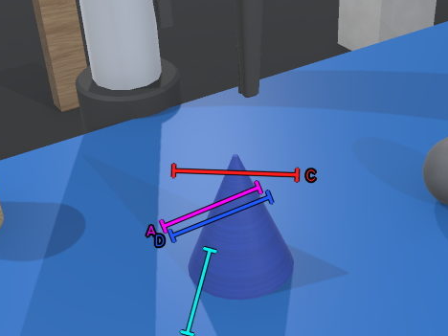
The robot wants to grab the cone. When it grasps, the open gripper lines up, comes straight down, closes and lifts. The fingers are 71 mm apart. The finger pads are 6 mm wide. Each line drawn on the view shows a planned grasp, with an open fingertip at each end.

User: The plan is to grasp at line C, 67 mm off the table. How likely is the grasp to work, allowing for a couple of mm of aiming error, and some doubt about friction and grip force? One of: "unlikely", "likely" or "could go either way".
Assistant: likely
